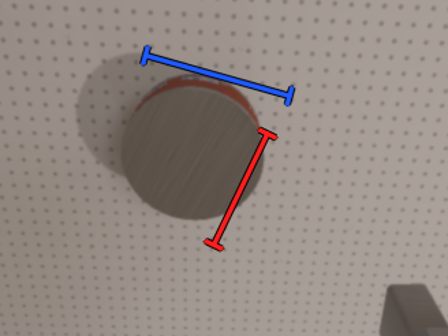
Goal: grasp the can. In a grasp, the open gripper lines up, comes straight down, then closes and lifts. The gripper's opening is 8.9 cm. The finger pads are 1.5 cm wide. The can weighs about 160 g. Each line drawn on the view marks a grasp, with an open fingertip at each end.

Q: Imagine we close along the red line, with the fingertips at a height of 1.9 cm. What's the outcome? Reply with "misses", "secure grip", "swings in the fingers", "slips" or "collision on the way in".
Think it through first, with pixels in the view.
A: Open fingertips: [213, 244] and [267, 133]
Way in: a finger hits the can at [259, 138].
Answer: collision on the way in
